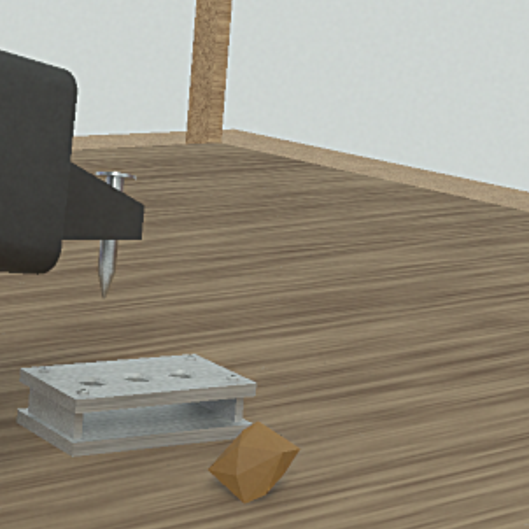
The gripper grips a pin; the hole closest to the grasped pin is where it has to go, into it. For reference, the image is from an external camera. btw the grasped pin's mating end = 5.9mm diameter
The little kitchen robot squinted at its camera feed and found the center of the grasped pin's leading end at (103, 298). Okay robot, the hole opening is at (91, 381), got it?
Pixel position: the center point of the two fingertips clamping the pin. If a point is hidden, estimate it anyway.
(121, 221)

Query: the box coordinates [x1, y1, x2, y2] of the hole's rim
[78, 377, 104, 384]

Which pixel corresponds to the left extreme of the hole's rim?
(78, 380)

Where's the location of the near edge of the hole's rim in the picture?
(91, 384)

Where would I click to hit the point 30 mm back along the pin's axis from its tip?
(112, 205)

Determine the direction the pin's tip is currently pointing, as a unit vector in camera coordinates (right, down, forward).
[-0.10, 0.98, -0.18]

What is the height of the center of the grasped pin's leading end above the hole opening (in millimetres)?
26.5 mm

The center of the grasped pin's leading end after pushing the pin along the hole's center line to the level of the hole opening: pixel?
(97, 379)

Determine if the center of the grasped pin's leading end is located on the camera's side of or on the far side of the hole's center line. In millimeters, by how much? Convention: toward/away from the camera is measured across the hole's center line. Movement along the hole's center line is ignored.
far side, 2.2 mm

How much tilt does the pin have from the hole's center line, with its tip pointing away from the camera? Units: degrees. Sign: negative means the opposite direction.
-15

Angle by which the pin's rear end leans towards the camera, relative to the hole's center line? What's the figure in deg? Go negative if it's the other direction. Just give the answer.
-15
